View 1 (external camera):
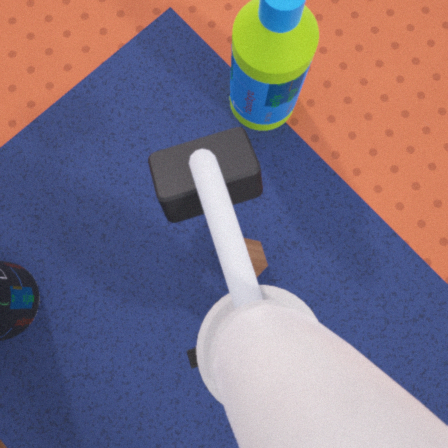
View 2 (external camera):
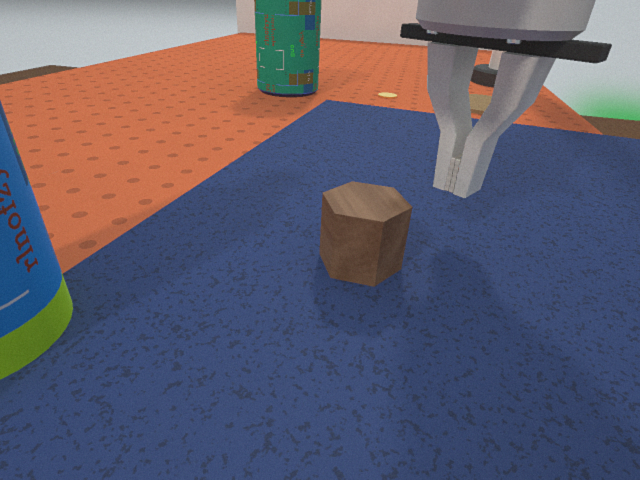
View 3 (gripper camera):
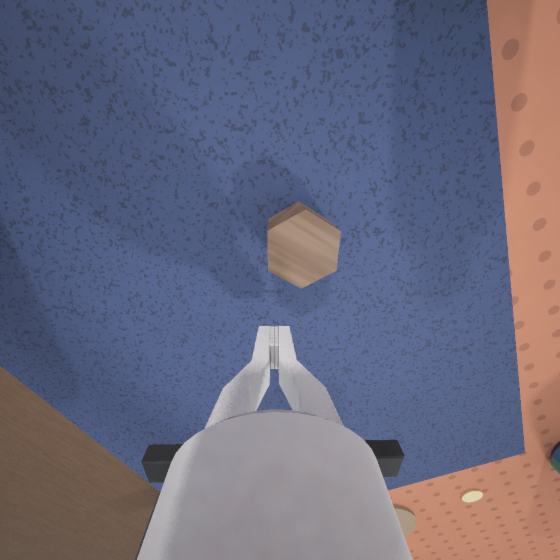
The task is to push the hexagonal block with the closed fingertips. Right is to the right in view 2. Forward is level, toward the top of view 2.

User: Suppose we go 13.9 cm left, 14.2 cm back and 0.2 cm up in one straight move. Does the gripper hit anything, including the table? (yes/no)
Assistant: yes
